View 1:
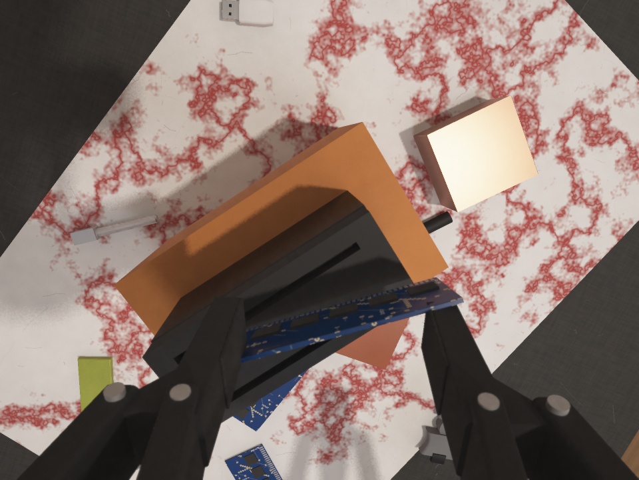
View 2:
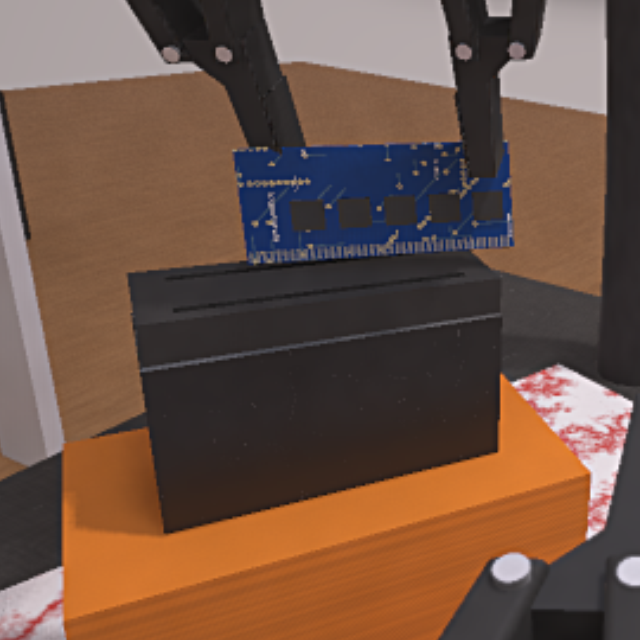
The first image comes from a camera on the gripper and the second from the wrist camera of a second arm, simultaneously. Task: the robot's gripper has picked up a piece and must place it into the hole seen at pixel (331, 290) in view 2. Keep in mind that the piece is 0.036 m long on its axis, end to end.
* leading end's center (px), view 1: (329, 308)
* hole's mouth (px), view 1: (301, 353)
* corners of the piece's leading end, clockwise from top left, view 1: (230, 333), (431, 278), (432, 282), (231, 337)
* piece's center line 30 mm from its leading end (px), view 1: (328, 331)
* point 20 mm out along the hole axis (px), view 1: (302, 379)
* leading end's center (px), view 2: (386, 255)
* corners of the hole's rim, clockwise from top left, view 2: (173, 308), (461, 272), (464, 276), (175, 312)
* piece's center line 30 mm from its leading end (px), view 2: (378, 163)
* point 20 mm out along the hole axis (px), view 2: (327, 229)
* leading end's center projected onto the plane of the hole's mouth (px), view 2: (387, 269)
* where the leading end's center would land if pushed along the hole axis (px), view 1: (328, 303)

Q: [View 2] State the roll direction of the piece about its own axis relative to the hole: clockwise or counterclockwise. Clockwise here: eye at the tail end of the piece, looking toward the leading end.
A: clockwise

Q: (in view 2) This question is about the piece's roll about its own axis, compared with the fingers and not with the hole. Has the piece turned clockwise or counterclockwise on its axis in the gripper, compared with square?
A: counterclockwise

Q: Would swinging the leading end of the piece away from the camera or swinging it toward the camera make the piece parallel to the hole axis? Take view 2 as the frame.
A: away

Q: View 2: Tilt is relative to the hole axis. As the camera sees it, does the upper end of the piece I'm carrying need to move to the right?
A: Yes

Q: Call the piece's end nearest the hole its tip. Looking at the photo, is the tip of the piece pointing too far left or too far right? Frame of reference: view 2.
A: It's pointing too far right.

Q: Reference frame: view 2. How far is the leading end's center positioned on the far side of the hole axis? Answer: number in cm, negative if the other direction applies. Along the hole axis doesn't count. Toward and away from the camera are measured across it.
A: +1.63

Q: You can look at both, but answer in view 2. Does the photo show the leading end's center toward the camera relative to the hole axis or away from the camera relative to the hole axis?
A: away

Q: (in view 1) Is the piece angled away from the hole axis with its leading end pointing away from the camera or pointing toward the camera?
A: away

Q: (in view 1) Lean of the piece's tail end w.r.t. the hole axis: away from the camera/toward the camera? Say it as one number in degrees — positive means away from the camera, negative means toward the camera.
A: -8
